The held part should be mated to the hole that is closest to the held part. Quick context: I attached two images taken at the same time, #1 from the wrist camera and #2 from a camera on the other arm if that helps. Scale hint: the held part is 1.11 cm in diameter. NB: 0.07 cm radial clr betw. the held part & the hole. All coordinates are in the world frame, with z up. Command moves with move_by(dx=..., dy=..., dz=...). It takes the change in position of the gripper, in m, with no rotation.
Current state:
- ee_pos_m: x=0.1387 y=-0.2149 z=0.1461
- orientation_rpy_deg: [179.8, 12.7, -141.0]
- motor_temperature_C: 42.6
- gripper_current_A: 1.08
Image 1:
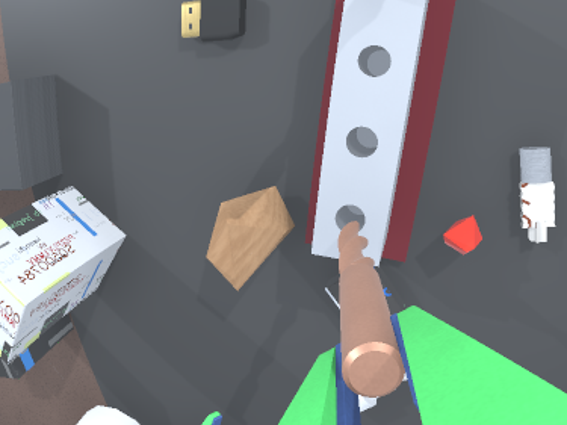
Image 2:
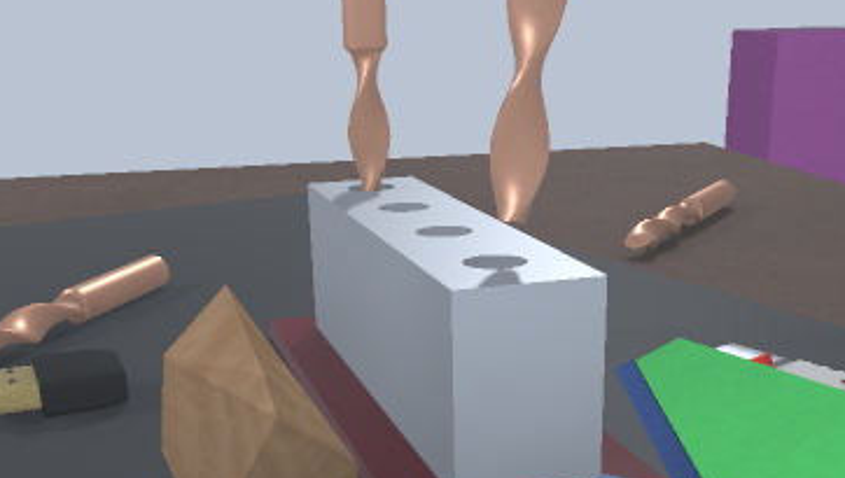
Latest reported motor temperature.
42.6 C
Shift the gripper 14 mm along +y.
move_by(dx=0.0000, dy=0.0140, dz=0.0000)
